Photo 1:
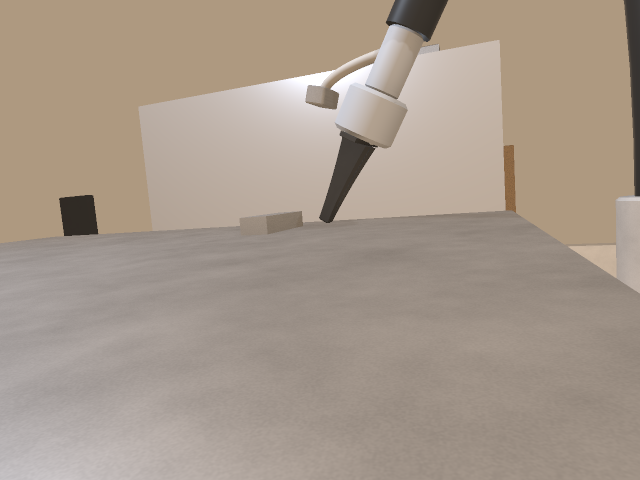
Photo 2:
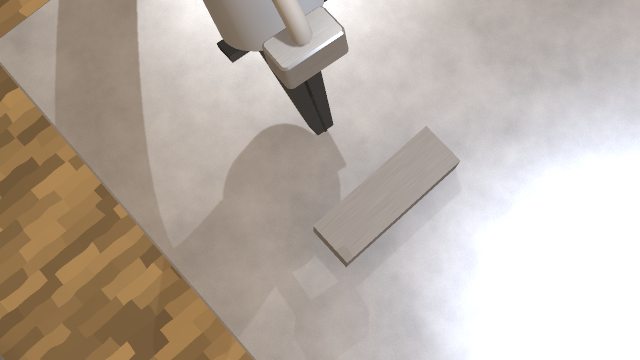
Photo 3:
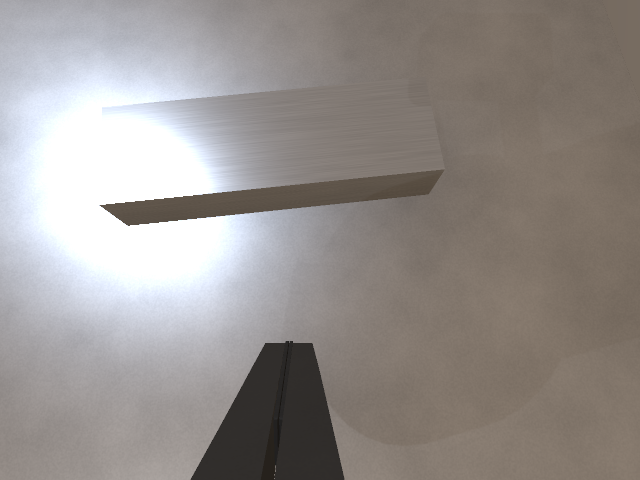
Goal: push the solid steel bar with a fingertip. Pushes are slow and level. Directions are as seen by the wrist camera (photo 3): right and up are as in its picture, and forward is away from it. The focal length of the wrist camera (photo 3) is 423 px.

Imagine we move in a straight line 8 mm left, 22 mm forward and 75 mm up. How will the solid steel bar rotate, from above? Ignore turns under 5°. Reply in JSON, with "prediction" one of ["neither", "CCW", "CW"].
{"prediction": "neither"}
